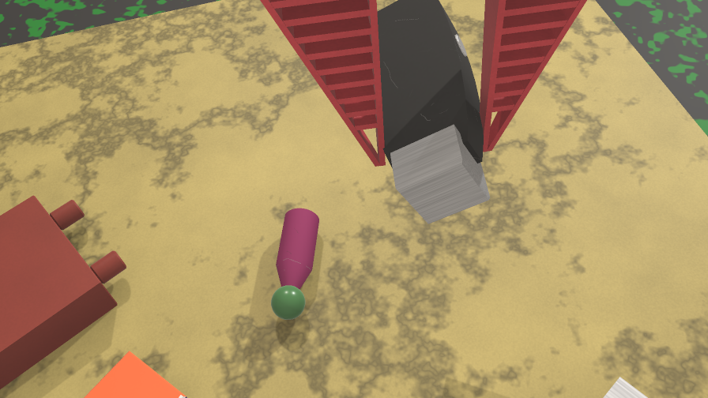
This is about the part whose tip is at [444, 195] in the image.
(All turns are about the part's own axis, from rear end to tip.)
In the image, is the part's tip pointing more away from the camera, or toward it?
Toward
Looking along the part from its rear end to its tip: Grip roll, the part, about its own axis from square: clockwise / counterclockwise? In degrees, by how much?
Clockwise, 26.8°
